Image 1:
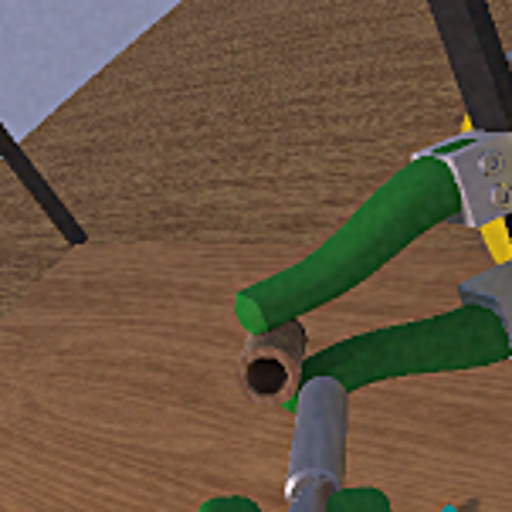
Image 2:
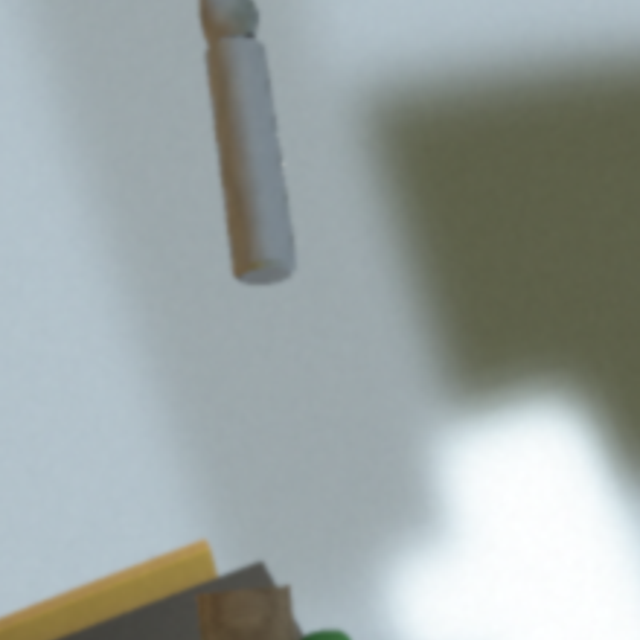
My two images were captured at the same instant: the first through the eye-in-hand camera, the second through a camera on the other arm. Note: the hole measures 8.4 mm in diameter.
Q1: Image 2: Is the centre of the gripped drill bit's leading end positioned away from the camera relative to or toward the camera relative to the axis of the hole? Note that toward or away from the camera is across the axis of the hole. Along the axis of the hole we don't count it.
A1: Toward
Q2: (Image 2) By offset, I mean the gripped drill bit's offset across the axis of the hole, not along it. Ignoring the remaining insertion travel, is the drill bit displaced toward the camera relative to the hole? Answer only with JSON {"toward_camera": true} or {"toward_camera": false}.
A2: {"toward_camera": true}
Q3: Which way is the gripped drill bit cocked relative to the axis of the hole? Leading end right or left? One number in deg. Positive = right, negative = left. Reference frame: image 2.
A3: 0
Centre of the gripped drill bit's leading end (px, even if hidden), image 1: (323, 397)
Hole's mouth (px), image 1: (267, 377)
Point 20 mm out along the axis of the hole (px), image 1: (257, 416)
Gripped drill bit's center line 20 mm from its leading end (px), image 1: (318, 449)
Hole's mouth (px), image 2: (243, 589)
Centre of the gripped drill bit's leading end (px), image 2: (265, 276)
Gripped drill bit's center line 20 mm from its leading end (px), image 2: (247, 139)
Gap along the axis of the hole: 38.9 mm
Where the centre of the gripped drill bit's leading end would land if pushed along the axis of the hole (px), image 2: (300, 582)
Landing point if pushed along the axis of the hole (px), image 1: (332, 321)
